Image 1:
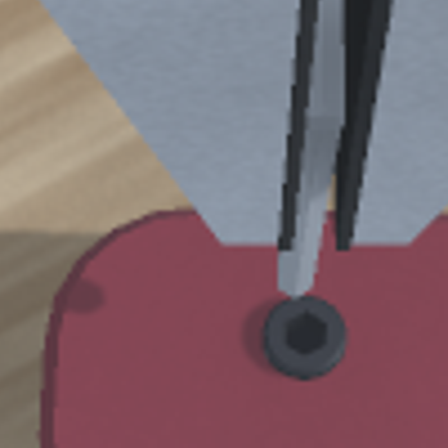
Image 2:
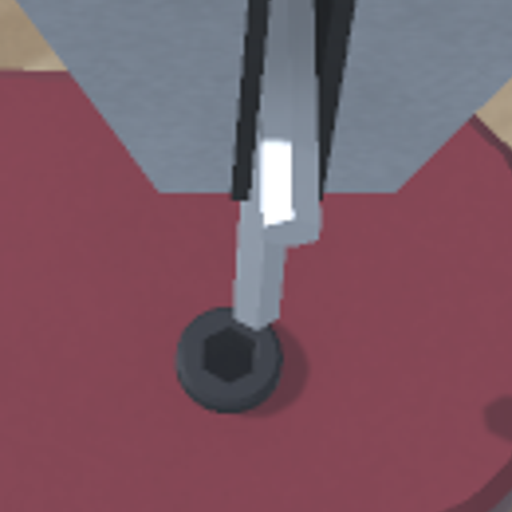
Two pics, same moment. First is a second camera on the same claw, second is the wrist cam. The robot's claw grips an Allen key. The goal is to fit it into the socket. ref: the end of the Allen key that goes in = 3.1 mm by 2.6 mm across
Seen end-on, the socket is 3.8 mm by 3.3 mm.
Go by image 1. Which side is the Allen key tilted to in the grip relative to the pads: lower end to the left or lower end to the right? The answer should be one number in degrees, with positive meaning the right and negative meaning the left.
0

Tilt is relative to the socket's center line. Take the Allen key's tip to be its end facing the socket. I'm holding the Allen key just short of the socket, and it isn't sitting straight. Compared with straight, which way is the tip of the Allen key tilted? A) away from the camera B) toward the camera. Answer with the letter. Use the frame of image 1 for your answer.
A

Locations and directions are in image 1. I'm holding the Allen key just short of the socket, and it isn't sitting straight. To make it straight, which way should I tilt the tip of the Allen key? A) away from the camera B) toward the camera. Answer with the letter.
B

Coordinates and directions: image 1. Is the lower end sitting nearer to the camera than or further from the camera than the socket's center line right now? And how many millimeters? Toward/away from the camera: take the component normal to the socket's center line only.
further, 0.4 mm

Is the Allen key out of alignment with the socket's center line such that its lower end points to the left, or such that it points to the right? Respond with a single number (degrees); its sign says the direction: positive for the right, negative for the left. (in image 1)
-1

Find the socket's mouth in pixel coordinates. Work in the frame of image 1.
[304, 333]

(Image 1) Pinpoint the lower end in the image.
[294, 279]

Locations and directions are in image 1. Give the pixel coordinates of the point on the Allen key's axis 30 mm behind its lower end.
[314, 146]

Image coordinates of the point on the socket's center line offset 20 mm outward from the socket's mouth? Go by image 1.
[316, 239]

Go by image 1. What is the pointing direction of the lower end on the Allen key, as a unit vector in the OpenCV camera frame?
[0.00, 0.27, 0.96]

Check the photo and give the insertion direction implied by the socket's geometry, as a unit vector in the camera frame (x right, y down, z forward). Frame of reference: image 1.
[0.00, 0.34, 0.94]

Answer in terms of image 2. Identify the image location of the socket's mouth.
[229, 354]

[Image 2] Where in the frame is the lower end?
[256, 308]

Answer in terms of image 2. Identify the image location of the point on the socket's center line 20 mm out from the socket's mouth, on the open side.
[240, 242]

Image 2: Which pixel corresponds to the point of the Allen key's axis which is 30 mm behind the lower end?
[277, 66]

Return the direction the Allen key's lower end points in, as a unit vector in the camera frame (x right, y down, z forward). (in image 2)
[0.00, 0.42, 0.91]

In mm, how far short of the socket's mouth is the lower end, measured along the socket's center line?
10.4 mm

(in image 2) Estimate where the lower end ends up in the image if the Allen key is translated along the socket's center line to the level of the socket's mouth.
[249, 363]

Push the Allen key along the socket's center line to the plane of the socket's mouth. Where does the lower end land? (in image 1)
[289, 326]
